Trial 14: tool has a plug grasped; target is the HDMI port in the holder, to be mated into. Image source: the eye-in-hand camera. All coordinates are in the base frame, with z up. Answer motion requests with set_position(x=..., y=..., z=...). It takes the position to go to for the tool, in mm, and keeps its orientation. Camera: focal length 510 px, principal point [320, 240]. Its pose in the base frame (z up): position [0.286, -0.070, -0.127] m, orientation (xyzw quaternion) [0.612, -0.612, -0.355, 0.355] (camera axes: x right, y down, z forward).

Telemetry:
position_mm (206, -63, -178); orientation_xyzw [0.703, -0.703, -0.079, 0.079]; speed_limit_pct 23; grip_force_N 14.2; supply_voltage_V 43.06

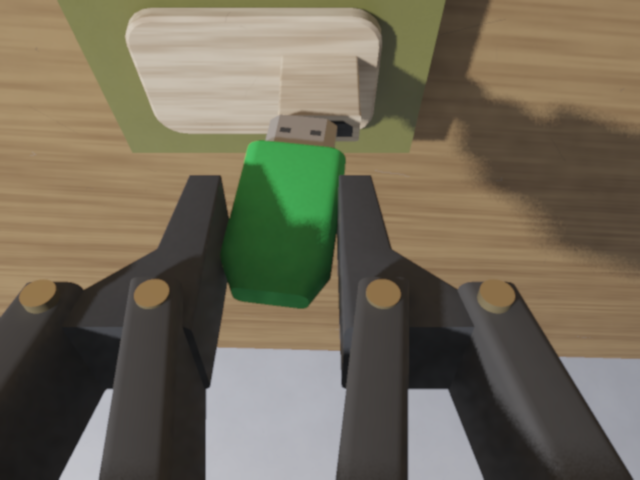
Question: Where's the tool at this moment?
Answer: (206, -63, -178)
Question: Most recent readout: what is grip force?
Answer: 14.2 N
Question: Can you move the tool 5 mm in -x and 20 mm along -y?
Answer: set_position(x=201, y=-83, z=-178)
